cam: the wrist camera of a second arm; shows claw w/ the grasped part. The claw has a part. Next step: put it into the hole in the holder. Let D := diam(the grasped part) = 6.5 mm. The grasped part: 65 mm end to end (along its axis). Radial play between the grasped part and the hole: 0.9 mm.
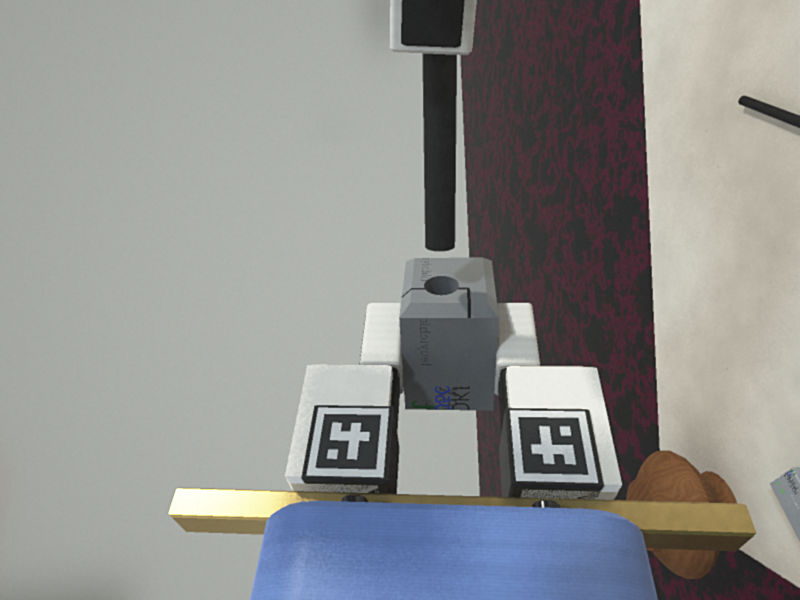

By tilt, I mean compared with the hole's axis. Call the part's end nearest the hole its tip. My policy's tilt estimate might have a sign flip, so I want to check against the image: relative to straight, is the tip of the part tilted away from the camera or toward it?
The tip is tilted toward the camera.
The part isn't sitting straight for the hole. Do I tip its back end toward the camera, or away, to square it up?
Toward
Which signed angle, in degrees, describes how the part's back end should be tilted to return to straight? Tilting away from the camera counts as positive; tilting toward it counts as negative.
-10°
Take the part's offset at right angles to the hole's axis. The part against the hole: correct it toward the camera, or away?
away
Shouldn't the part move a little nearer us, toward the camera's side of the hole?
No
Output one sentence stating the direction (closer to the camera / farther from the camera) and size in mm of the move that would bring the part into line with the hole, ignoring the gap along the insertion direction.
Move it 3.3 mm farther from the camera.
